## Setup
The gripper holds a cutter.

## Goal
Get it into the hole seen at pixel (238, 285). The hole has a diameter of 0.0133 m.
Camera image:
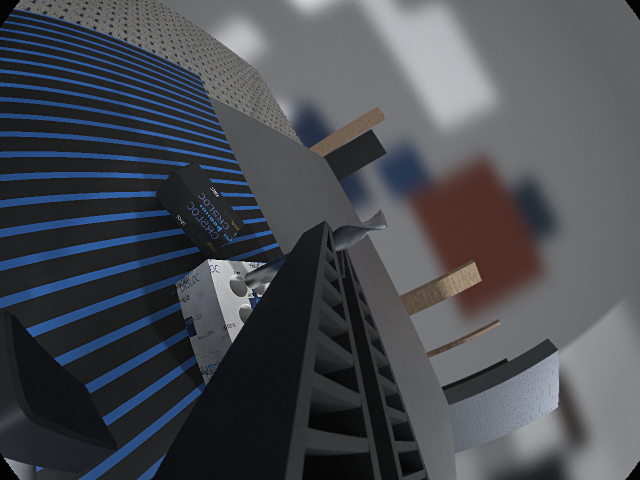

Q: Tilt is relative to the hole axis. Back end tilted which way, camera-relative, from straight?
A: Toward the camera.
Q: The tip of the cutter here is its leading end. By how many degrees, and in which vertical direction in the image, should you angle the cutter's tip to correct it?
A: 3° down
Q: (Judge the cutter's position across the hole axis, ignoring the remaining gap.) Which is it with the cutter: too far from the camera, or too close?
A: Too far from the camera, 10 mm.
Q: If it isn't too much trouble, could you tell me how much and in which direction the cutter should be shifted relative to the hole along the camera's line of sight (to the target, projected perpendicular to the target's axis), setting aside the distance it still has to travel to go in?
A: 10 mm toward the camera
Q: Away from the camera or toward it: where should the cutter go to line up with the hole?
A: Toward it
